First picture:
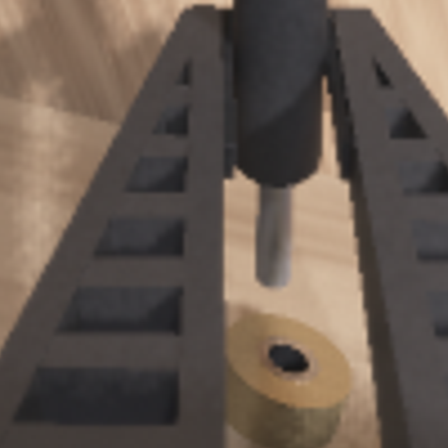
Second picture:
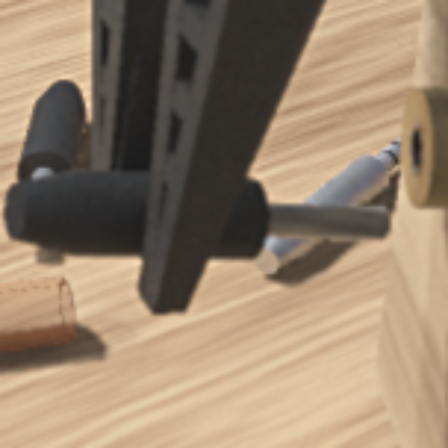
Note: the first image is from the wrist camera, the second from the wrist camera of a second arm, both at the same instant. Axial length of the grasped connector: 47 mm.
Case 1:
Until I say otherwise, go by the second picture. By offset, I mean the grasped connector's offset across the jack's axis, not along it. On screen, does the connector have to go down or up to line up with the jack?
Up
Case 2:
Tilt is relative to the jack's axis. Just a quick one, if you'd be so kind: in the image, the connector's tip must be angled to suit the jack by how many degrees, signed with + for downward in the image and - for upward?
-3°
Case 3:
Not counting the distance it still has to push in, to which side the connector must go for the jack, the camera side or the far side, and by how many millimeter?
To the camera side, 2.9 mm.
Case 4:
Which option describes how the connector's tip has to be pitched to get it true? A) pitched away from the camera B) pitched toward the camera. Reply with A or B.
B
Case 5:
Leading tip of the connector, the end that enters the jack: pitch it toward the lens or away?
Toward the lens
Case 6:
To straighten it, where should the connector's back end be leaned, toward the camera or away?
It should be leaned away from the camera.
